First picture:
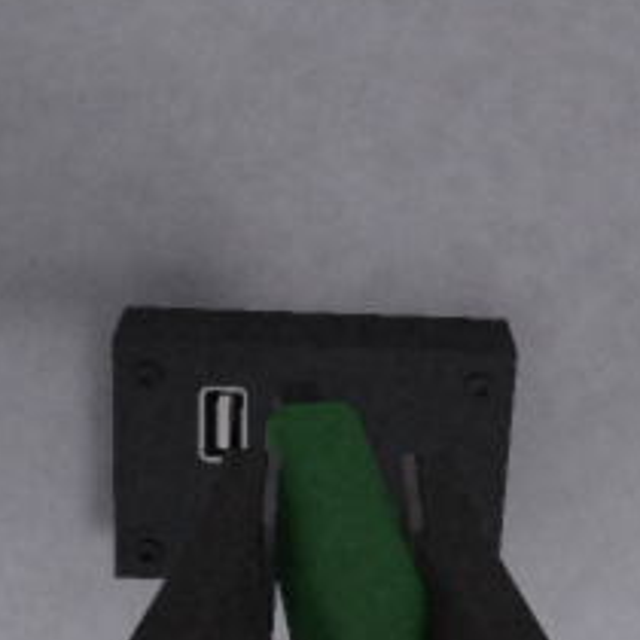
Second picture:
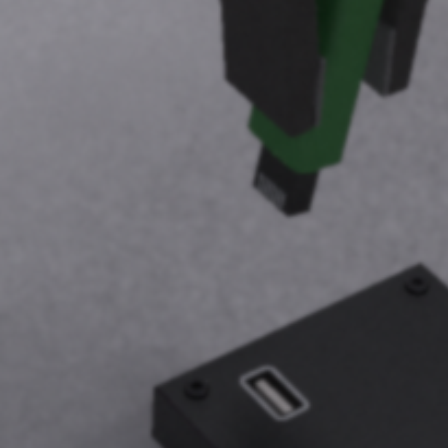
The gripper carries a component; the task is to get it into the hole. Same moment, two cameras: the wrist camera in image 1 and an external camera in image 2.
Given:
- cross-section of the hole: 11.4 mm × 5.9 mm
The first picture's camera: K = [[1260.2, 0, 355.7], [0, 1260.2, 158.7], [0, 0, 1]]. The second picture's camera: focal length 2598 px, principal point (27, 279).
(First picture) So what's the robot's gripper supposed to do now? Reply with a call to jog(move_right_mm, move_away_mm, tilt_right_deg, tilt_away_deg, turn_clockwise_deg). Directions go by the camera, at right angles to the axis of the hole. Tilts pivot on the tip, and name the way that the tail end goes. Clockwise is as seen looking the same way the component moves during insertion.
jog(-10.0, 17.3, -10, 1, 0)
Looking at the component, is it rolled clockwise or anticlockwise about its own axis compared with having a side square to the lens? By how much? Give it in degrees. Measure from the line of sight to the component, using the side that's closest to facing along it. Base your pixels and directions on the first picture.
Clockwise, 16 degrees
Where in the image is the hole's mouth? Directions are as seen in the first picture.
(223, 424)
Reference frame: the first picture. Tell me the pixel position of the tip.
(296, 418)
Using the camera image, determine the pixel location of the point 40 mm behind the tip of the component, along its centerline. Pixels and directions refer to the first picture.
(353, 614)
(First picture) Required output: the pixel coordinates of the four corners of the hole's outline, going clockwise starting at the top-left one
(204, 390), (243, 391), (242, 458), (203, 457)
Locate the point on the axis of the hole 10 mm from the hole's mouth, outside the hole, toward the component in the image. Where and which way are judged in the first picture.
(217, 457)
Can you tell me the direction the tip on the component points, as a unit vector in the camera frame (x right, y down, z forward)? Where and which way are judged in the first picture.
[-0.18, -0.28, 0.94]
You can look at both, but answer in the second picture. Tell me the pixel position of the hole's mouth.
(274, 393)
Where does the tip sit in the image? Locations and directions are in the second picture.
(280, 198)
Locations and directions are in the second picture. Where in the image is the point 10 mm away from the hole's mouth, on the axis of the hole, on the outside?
(277, 352)
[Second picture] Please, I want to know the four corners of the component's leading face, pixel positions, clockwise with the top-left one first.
(250, 185), (274, 178), (311, 212), (287, 219)
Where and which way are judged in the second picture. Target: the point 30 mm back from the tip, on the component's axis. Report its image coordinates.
(315, 55)
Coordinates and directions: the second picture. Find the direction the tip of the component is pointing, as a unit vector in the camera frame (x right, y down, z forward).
[-0.14, 0.79, 0.60]
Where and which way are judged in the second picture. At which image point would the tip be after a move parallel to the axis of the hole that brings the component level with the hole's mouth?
(271, 315)
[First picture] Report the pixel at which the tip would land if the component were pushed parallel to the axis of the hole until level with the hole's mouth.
(302, 328)
